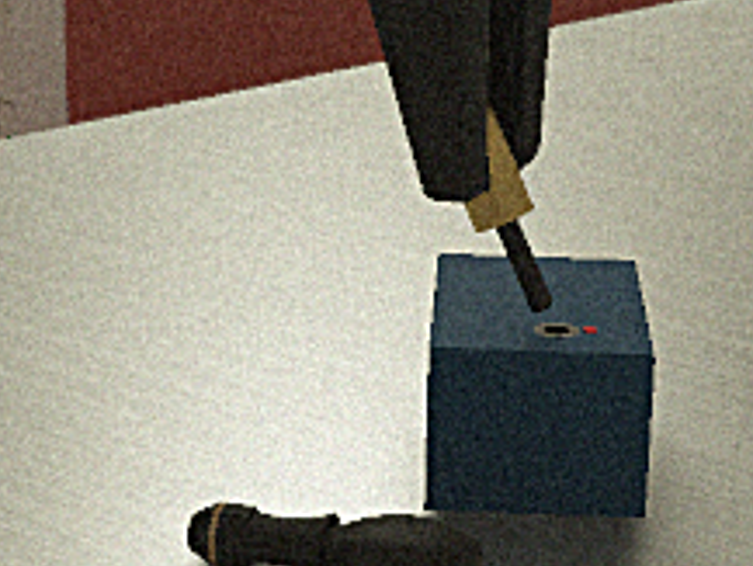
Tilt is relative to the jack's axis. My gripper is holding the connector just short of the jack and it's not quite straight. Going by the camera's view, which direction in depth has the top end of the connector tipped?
Away from the camera

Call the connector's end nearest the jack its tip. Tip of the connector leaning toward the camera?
Yes

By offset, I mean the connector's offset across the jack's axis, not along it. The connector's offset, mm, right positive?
-2 mm

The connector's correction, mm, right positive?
2 mm

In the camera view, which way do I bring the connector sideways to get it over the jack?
To the right

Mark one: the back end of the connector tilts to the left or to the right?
left

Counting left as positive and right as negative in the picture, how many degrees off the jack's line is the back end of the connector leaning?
26°

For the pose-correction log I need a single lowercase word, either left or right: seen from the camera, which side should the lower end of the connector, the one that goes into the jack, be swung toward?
left
